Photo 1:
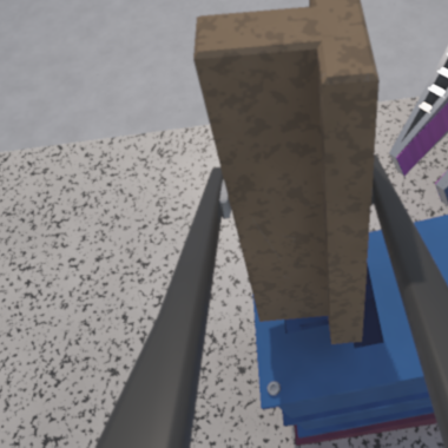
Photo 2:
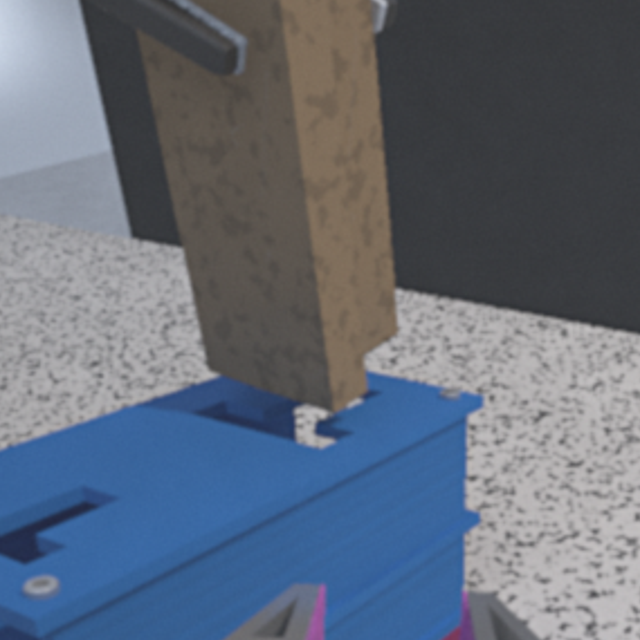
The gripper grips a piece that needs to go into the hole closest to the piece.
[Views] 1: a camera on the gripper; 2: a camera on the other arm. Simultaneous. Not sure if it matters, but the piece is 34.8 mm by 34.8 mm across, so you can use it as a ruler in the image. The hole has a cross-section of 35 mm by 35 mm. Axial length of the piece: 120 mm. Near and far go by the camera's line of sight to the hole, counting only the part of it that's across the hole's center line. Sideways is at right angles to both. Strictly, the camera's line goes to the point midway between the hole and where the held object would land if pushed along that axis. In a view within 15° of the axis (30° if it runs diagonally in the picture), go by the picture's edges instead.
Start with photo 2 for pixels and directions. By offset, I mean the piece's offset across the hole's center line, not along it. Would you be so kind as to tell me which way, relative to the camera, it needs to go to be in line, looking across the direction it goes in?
Toward the camera
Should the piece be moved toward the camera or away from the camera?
toward the camera
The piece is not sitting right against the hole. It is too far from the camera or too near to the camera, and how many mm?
Too far from the camera, by 5 mm.
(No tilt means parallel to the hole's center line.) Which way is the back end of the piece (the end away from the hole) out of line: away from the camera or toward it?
Toward it
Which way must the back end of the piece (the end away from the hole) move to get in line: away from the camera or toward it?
Away from the camera
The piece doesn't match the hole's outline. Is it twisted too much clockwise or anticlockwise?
clockwise
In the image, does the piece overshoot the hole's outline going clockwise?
Yes.
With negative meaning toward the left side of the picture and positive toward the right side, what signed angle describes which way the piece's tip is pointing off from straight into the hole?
+5°
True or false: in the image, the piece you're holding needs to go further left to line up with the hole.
True
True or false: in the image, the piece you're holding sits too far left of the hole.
False
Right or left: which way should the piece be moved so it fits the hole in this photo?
left
